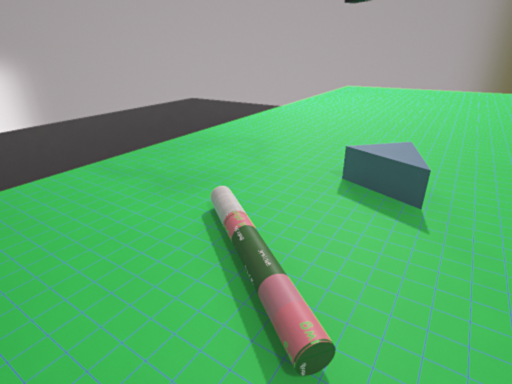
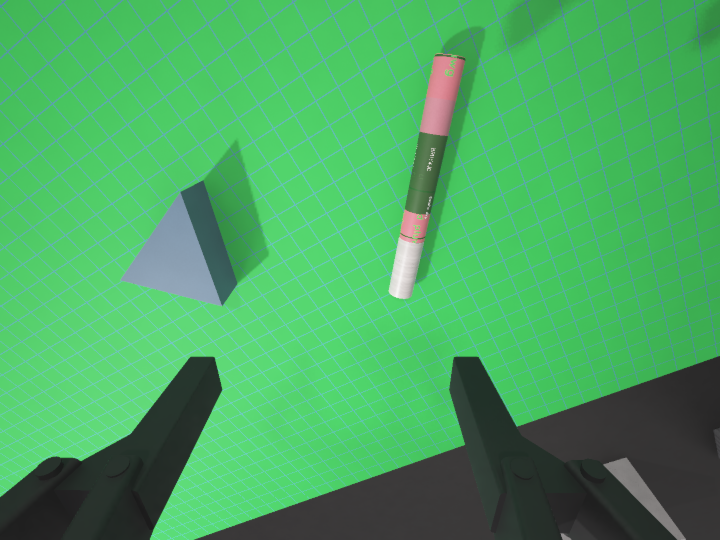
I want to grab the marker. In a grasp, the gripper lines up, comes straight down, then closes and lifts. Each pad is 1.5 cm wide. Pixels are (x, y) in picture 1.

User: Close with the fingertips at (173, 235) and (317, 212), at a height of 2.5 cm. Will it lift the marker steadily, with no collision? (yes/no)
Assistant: no
